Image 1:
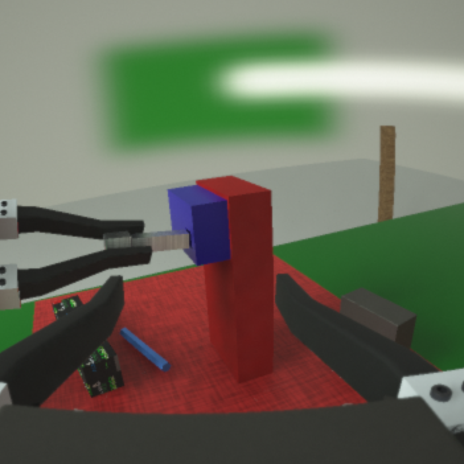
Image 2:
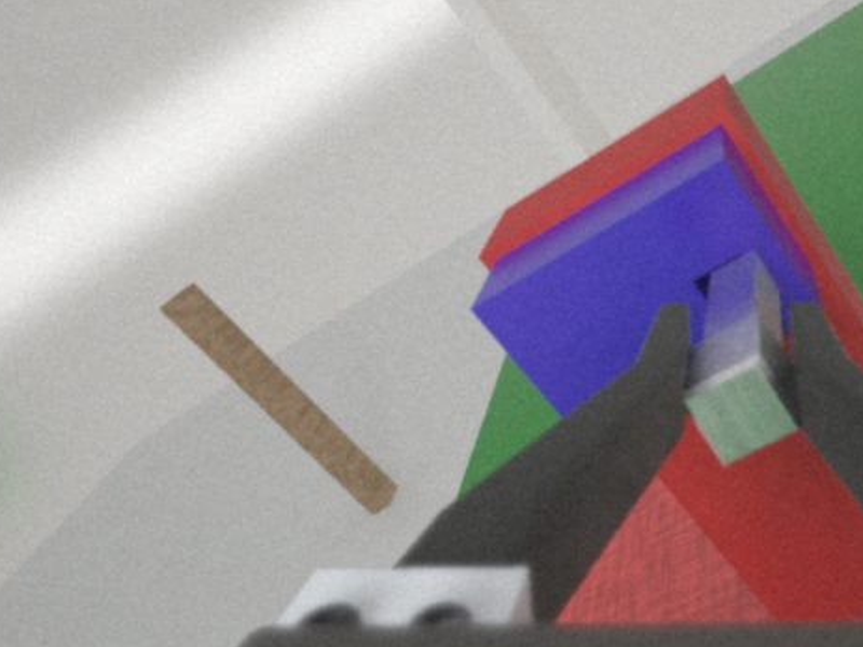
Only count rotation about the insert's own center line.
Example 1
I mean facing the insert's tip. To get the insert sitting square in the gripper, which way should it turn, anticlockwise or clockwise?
anticlockwise
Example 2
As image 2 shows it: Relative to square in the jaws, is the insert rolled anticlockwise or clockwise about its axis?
anticlockwise
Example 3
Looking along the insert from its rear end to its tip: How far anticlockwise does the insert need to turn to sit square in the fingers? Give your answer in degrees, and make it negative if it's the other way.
-30
